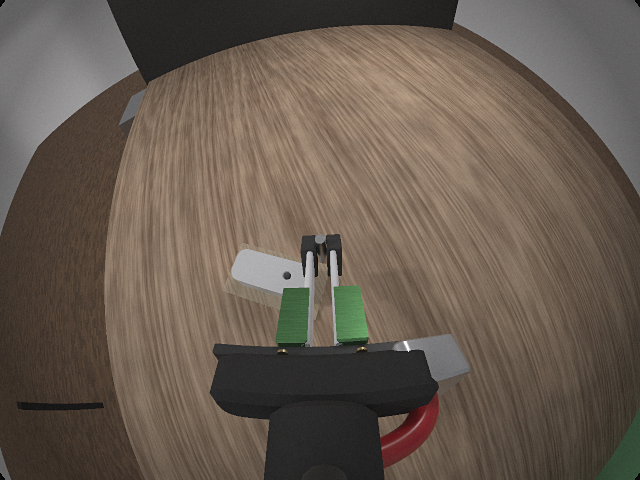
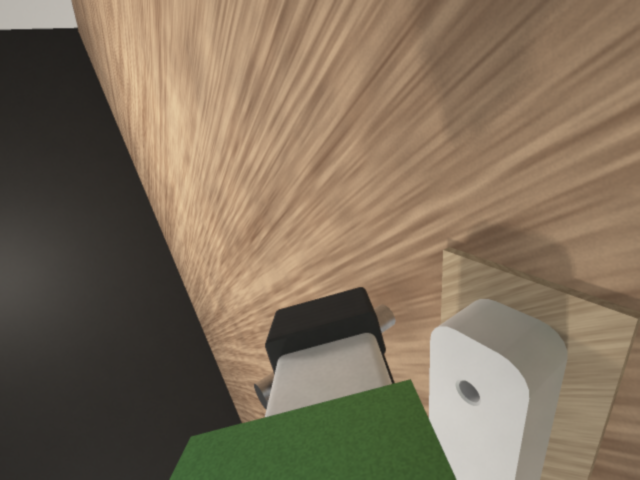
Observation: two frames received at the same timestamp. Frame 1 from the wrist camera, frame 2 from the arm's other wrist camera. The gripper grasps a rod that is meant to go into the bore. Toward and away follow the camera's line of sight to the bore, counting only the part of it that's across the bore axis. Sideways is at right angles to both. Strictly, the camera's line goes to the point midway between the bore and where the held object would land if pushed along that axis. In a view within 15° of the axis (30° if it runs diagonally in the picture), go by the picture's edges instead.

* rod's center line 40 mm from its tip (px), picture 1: (320, 239)
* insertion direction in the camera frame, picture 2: [0.81, -0.32, 0.49]
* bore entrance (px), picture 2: (467, 392)
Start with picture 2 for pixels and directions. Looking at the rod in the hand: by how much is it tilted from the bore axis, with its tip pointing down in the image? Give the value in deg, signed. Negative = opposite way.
-2
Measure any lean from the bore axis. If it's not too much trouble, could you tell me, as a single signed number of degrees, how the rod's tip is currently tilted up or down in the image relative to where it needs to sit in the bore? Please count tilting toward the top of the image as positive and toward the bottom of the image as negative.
+2°
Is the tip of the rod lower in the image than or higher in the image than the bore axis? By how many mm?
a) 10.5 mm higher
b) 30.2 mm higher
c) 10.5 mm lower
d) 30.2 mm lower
b
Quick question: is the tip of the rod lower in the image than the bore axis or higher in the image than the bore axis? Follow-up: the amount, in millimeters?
higher, 30.2 mm
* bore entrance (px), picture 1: (287, 275)
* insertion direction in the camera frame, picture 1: [0.04, 0.43, 0.90]
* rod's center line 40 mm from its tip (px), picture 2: (266, 394)
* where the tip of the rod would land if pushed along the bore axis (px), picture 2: (425, 292)
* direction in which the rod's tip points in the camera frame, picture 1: [0.07, 0.40, 0.91]
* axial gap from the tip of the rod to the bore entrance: 17.0 mm
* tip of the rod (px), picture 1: (323, 259)
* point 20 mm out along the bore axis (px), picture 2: (424, 430)
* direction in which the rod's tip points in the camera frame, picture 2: [0.79, -0.35, 0.50]
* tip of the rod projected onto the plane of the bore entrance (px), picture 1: (324, 266)
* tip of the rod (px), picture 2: (386, 315)
